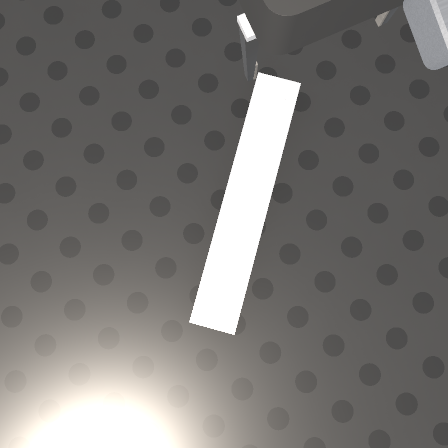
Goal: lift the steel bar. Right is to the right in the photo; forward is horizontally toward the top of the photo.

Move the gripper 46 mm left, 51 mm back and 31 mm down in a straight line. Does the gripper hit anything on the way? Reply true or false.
true
